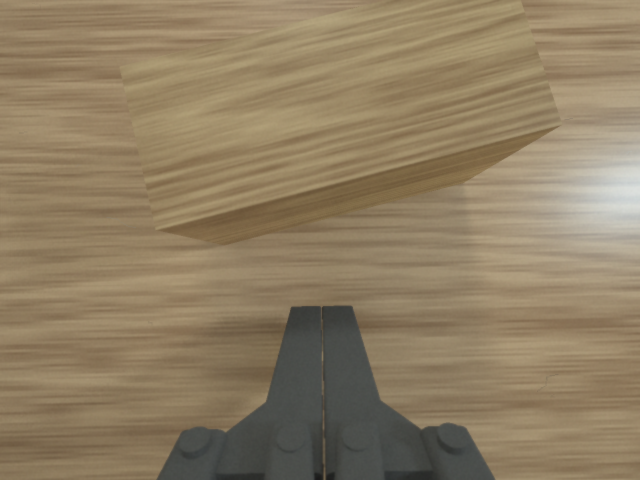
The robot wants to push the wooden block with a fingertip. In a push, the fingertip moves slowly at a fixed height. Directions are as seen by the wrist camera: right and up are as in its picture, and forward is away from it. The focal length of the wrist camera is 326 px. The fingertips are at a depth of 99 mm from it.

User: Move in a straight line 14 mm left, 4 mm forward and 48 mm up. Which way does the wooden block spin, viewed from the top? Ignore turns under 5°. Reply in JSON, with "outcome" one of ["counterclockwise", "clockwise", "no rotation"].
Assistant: {"outcome": "clockwise"}

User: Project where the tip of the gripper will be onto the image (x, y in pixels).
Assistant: [277, 177]

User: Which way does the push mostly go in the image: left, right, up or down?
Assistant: up

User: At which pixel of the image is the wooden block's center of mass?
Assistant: [334, 139]

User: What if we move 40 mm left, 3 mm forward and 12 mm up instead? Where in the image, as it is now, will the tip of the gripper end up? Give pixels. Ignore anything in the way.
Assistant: [193, 294]

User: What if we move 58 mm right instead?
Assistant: [515, 334]
